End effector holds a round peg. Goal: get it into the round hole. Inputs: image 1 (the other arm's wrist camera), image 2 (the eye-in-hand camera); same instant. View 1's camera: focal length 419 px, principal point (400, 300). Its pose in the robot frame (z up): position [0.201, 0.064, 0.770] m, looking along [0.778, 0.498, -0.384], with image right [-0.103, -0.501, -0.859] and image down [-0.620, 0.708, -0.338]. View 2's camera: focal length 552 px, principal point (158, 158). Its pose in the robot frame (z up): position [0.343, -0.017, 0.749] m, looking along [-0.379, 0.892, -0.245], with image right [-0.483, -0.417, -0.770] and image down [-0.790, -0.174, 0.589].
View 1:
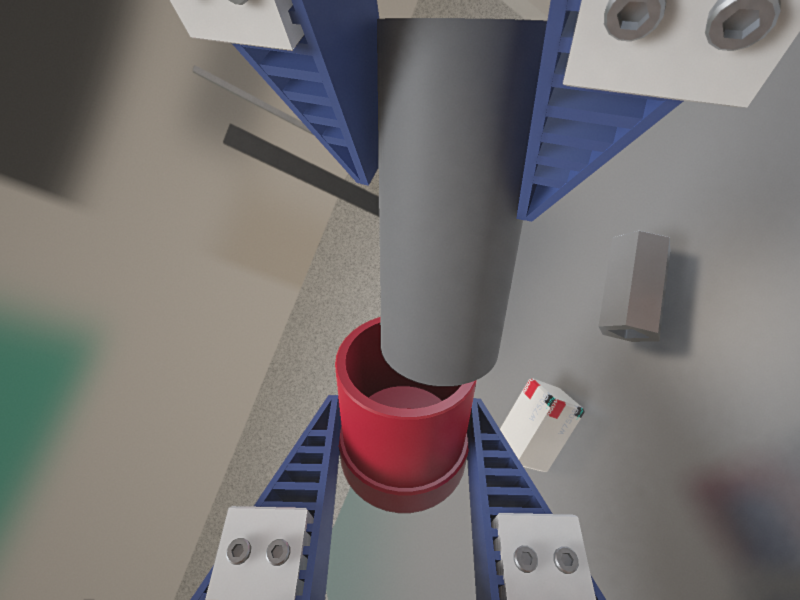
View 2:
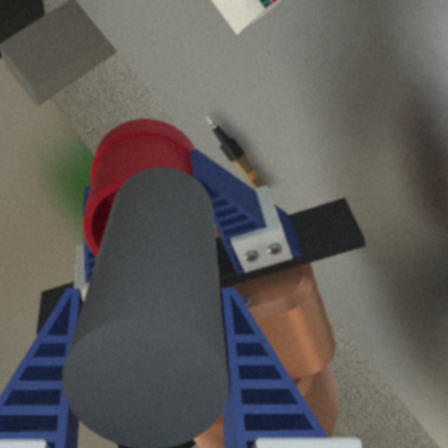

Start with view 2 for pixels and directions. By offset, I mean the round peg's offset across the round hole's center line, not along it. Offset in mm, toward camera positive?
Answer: 6.2 mm
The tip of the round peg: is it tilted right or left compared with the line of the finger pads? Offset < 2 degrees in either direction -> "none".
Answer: Right
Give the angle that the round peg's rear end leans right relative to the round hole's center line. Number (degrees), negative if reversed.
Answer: -3
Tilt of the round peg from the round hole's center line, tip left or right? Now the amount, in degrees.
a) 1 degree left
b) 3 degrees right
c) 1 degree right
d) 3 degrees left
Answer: b
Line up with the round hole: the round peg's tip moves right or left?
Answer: Left
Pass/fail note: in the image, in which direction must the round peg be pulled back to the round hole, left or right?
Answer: Left
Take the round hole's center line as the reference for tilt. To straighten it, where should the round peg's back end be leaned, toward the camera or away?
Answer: It should be leaned away from the camera.
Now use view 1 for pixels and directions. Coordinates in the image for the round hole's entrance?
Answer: (406, 358)
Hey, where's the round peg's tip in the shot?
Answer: (439, 344)
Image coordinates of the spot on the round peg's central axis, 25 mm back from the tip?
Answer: (447, 250)
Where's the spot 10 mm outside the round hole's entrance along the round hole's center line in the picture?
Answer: (408, 327)
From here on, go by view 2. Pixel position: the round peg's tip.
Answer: (162, 213)
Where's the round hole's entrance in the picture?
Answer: (141, 228)
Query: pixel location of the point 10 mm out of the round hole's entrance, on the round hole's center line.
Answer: (140, 249)
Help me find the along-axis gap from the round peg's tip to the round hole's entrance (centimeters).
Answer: 0.15
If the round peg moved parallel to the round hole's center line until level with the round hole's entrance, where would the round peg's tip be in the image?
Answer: (162, 211)
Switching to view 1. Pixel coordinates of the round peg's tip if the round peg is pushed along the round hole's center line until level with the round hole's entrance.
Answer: (438, 349)
